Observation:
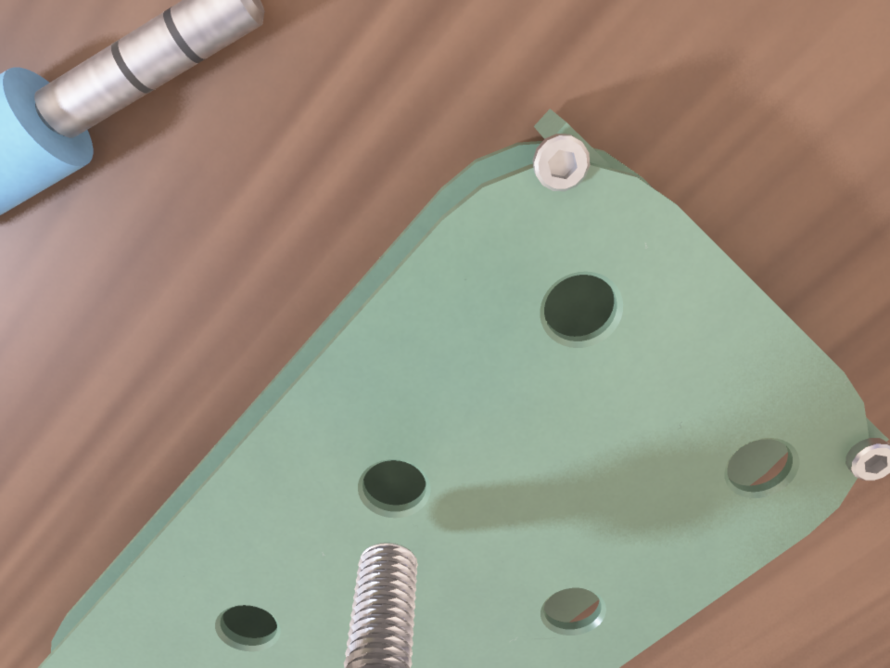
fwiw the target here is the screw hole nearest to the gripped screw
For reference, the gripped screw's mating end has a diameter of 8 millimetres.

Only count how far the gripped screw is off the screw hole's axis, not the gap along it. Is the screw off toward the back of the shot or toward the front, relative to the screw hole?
Toward the back
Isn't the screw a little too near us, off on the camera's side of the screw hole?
No
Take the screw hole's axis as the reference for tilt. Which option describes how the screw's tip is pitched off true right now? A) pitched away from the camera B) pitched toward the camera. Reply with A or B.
B
